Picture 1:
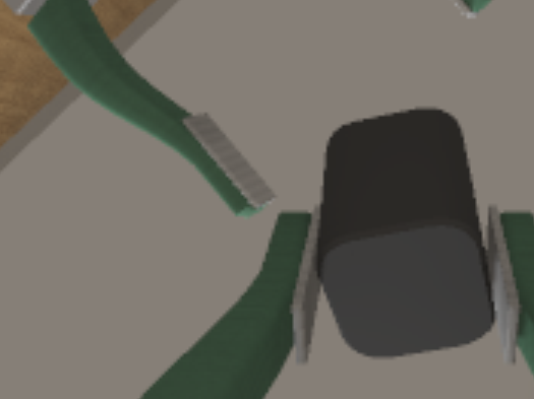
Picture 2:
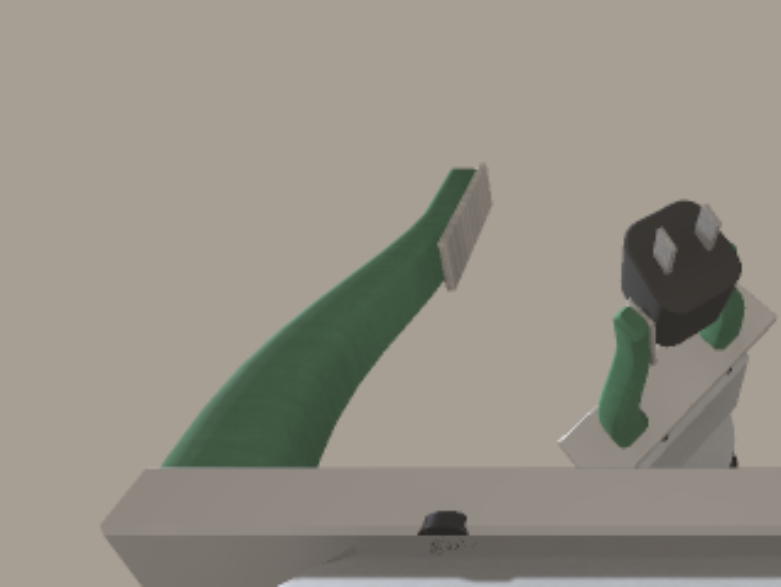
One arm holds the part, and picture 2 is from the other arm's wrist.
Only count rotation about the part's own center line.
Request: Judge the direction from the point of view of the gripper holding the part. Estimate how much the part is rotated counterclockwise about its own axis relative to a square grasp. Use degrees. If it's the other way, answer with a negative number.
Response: 12

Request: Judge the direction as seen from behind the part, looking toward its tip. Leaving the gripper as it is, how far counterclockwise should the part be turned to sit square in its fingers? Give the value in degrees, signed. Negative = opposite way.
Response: -12

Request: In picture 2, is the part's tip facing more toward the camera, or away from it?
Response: Toward

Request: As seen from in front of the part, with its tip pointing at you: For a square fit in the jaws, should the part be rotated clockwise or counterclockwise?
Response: Counterclockwise

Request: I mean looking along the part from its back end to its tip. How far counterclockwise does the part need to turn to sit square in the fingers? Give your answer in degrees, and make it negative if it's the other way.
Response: -12
